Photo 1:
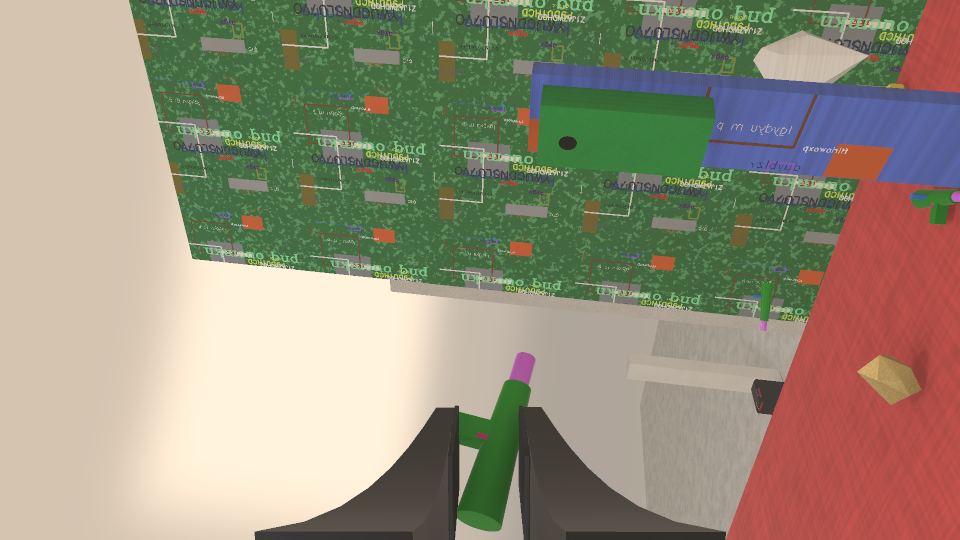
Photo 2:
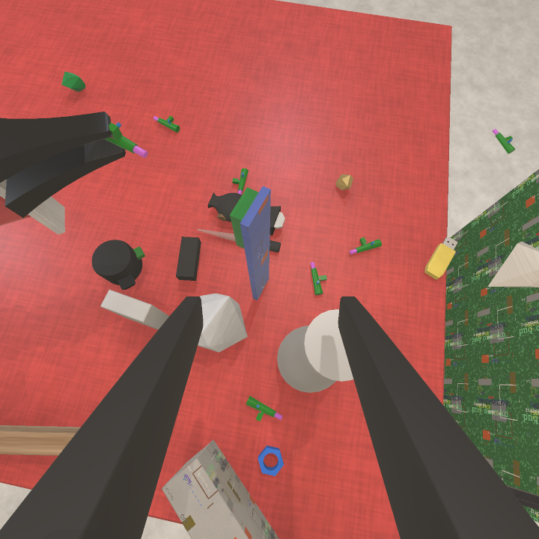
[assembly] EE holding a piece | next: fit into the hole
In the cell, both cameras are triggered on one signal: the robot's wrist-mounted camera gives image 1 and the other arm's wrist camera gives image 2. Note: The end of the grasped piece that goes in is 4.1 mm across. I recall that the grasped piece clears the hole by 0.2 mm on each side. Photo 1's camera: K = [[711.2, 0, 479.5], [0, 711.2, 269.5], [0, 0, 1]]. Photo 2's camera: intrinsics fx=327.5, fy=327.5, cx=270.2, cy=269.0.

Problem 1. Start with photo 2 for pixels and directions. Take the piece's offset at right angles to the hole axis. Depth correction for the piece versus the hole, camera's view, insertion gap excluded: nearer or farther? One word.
farther
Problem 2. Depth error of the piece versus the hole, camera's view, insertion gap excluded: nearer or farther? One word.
nearer
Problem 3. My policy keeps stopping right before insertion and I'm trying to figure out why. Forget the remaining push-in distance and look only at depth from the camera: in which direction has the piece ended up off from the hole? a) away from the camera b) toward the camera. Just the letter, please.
b
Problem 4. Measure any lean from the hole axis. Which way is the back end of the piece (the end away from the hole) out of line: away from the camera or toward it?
Toward it
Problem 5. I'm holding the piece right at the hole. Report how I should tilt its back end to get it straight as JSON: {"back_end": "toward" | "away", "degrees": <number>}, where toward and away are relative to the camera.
{"back_end": "away", "degrees": 7.4}
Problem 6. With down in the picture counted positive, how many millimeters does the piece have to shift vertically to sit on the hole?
3 mm
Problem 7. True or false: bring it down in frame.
True
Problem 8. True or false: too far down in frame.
False
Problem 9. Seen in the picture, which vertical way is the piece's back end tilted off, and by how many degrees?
Up, 3.9°
